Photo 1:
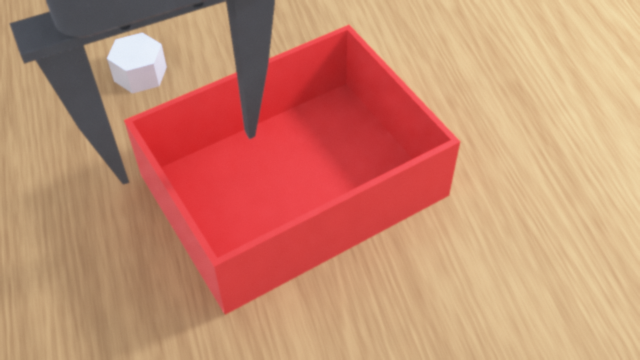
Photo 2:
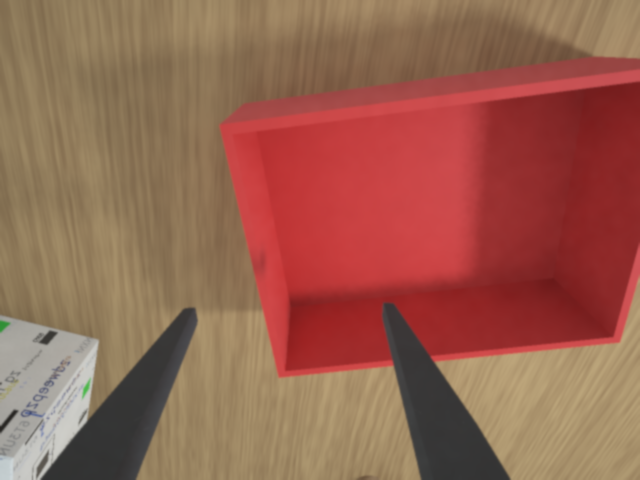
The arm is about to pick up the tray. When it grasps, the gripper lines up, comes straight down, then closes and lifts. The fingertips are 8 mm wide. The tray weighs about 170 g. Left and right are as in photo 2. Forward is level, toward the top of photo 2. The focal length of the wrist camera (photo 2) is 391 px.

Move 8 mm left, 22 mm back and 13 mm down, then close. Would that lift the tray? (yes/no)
no

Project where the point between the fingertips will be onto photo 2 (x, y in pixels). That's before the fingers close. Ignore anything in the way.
(274, 335)

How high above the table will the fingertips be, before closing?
68 mm

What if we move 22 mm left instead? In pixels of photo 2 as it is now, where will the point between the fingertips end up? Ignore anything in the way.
(232, 312)

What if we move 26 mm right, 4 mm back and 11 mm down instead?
(354, 301)
